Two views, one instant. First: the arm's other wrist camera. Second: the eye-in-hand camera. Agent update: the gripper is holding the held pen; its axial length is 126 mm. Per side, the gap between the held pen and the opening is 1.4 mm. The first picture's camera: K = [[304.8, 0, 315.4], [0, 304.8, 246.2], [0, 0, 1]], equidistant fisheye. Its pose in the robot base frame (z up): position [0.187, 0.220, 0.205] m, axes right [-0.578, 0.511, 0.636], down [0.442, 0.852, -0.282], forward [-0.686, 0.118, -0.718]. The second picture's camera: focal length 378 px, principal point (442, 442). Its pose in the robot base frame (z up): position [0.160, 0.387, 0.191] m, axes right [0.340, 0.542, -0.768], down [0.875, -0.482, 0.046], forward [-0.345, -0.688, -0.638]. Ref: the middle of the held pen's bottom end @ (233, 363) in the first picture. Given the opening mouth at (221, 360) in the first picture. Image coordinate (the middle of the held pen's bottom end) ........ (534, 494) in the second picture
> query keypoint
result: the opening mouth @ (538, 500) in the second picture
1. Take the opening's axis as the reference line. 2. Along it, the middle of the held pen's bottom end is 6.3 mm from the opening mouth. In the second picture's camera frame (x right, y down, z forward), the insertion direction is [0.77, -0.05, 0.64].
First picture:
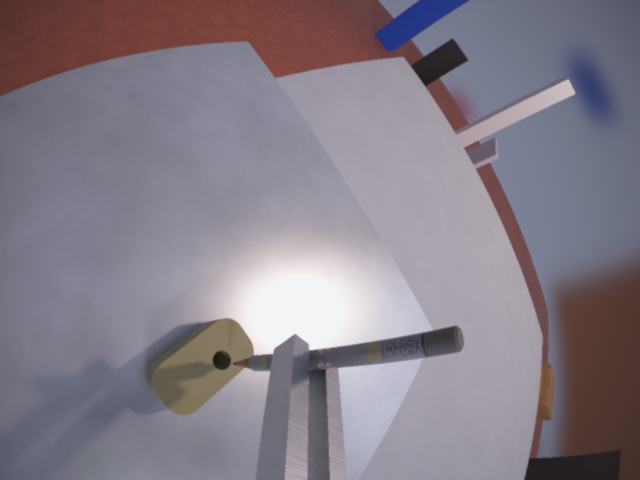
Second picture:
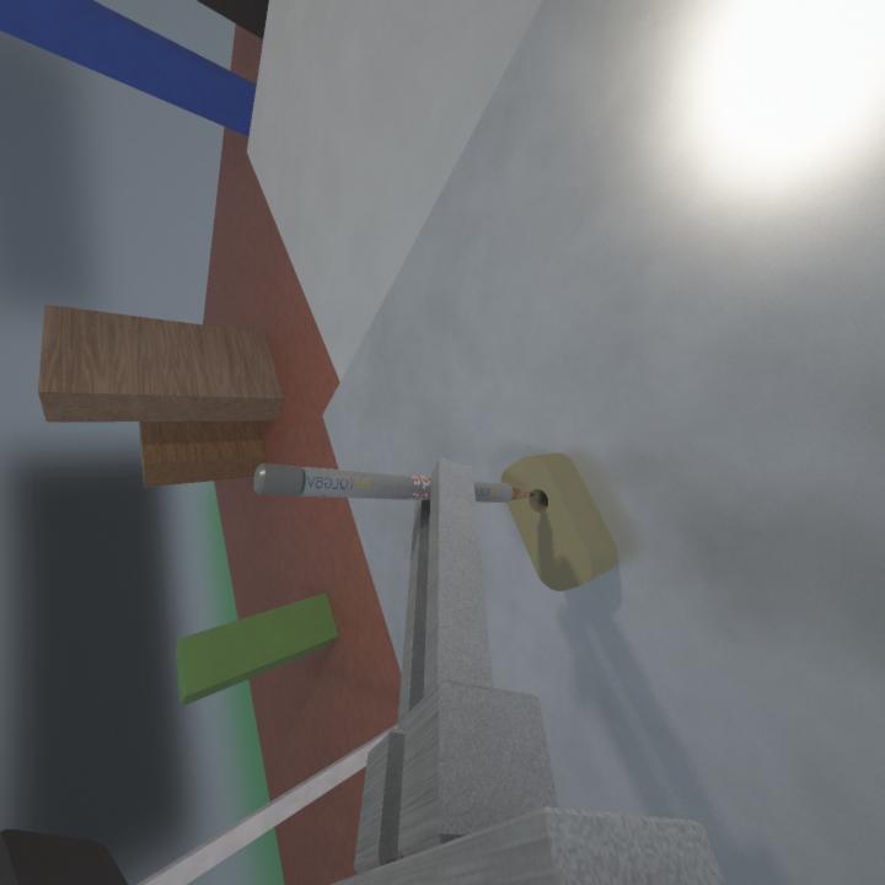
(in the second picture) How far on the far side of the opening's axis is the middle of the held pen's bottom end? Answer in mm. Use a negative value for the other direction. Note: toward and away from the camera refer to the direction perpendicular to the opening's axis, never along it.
-3.6
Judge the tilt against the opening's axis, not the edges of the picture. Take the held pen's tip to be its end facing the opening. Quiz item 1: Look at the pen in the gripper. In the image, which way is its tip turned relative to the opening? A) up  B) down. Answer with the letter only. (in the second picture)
B
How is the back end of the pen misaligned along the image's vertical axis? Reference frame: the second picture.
Tilted up
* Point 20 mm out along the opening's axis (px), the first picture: (236, 361)
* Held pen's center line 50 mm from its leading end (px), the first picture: (294, 361)
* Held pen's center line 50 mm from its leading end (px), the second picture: (457, 490)
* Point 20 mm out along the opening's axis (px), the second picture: (512, 506)
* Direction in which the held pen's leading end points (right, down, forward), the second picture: [0.78, 0.12, 0.61]
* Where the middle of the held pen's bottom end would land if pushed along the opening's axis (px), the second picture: (542, 493)
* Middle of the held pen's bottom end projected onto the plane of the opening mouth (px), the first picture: (229, 363)
